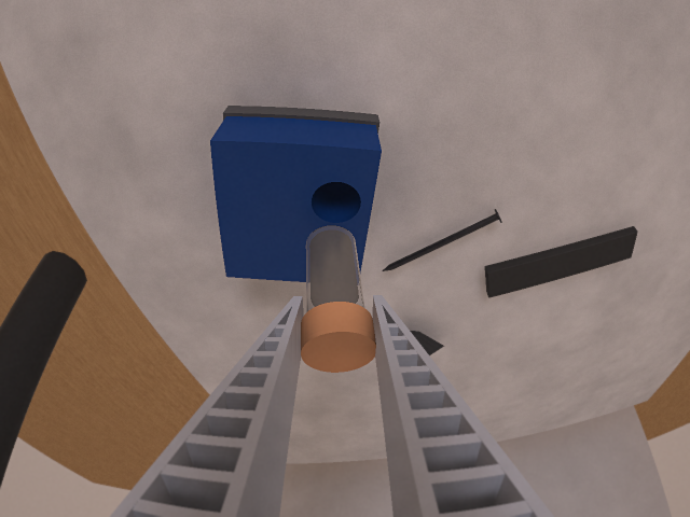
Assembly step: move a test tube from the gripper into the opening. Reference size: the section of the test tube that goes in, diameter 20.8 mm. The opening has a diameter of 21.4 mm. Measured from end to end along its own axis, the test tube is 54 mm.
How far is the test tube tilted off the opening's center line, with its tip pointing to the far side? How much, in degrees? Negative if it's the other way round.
-2
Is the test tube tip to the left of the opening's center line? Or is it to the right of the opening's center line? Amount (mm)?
Left, 2 mm
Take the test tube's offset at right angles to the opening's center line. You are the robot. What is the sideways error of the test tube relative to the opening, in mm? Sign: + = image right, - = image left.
-2 mm
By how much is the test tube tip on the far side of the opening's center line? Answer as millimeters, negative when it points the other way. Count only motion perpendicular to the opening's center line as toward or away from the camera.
11
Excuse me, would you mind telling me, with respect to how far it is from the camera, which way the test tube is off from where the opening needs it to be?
Too far from the camera
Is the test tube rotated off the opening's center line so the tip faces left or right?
Left
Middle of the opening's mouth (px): (336, 203)
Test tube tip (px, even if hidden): (330, 243)
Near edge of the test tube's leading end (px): (330, 226)
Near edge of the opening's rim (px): (336, 181)
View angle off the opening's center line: 34 degrees
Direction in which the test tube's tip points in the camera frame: [-0.08, -0.69, 0.72]
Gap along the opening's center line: 14 mm
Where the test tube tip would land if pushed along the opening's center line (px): (331, 223)
